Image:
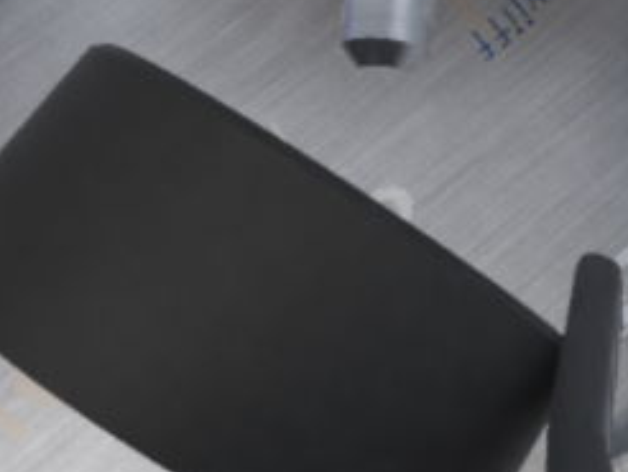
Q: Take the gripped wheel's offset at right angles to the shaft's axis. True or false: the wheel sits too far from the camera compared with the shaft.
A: False

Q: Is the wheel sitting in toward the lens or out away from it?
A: in

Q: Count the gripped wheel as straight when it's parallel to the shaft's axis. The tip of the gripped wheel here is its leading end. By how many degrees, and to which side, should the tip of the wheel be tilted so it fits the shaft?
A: 28° to the left

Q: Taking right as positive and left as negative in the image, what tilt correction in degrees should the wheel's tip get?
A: -28°

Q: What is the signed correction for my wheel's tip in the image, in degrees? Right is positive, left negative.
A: -28°

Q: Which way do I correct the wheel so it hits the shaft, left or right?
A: right
